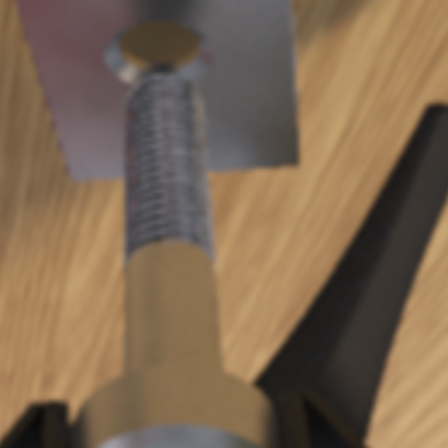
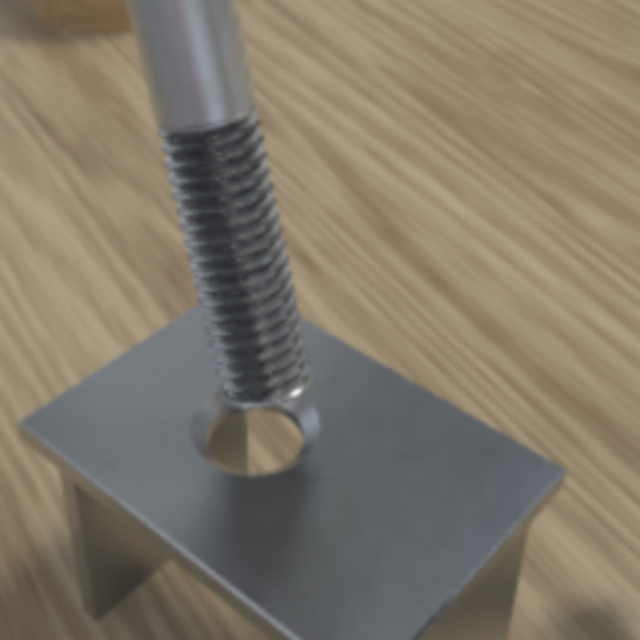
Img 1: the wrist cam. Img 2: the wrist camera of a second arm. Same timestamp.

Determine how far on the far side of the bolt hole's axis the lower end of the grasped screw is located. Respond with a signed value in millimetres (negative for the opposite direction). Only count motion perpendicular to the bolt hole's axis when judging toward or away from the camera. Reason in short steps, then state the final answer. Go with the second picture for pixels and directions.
The second picture: tip at (266, 386), bolt hole at (255, 426)
The first picture: tip at (164, 103), bolt hole at (159, 55)
Let g be the gap along the axis, d the offset away from the second picture's camera, and s the offset to the right in the second picture
s ≈ 1.6 mm
In the second picture it looks 4.9 mm out along the axis: 0.7 g + 0.72 d - 0.01 s = 4.9
In the first picture it looks 7.3 mm out along the axis: 0.79 g - 0.48 d + 0.39 s = 7.3
Solving: g = 7.9 mm, d = -0.9 mm
Final answer: -0.9
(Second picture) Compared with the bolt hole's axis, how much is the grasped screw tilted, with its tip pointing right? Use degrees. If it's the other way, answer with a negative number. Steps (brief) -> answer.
Tip at (266, 386)
30 mm back along its center line: (216, 161)
If it were straight, that would be at (263, 184)
The difference has a component of 47.1 px left
At about 8.98 px/mm, that's 47.1 / 8.98 = 5.2 mm
Its tail end leans asin(5.2 / 30) = 10° that way, so its tip points right
Final answer: 10
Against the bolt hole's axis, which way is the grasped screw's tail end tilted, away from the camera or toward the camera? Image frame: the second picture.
Away
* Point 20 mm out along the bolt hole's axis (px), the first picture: (159, 165)
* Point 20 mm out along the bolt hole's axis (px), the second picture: (252, 307)
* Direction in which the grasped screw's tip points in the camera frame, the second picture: [0.17, 0.92, 0.36]
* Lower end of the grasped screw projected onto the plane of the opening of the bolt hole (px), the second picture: (267, 430)
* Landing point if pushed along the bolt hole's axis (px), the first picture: (163, 61)
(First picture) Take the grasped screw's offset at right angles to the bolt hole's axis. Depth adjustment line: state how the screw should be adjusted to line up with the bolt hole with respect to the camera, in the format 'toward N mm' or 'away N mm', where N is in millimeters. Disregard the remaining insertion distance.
toward 1.7 mm
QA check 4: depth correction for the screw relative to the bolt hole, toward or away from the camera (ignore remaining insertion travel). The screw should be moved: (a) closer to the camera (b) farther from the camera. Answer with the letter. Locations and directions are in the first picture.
a
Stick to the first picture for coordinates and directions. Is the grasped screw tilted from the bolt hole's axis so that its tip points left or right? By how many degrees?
1 degree left
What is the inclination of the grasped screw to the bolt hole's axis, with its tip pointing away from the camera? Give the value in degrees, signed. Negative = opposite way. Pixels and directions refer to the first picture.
17
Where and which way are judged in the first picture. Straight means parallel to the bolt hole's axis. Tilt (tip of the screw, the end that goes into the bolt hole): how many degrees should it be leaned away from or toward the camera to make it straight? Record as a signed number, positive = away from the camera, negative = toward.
-17°
